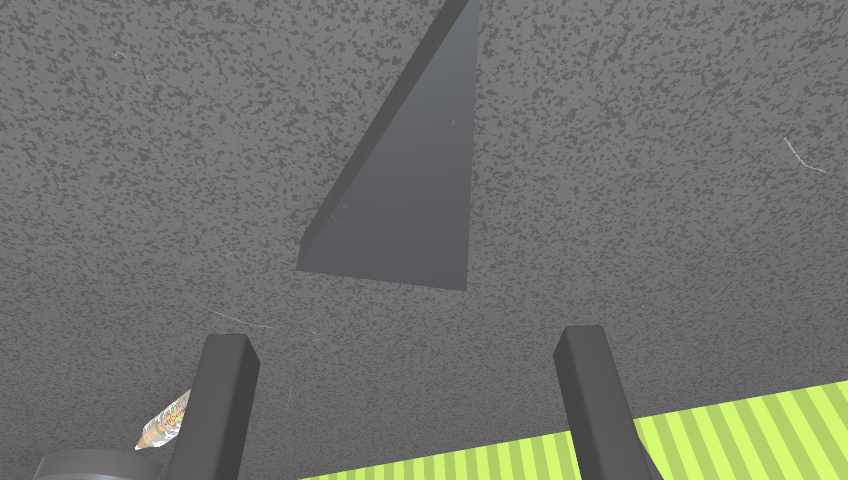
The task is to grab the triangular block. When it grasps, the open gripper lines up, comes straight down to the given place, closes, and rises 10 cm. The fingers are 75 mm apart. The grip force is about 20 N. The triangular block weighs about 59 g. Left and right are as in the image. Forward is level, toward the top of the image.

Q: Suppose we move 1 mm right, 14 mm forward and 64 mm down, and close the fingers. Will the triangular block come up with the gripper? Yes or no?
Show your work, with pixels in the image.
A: Open fingertips: (287, 144) and (526, 141)
Their height above the table: 8 mm
Way in: clear.
The fingers overlap it by 8 mm from their tips.
Width at the pads: 35 mm
Once gripped, the pads press on it about 15° from head-on.
Weight: about 59 g
Center of mass: (405, 197), 24 mm horizontally from the middle of where it's gripped
The pads can hold that.
Answer: Yes

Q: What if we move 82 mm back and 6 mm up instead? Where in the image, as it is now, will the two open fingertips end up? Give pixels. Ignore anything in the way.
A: (310, 478) and (515, 470)

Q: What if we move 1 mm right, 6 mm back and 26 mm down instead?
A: (282, 279) and (538, 274)
